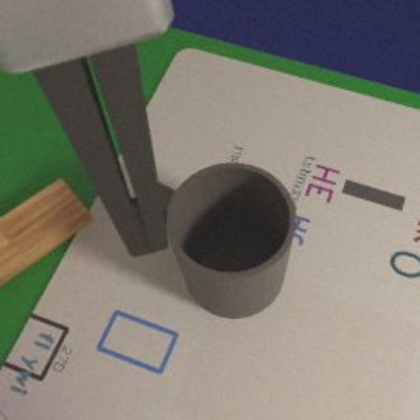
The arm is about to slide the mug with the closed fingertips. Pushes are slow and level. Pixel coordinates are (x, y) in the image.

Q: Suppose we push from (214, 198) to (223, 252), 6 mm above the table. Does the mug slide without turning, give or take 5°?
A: Yes
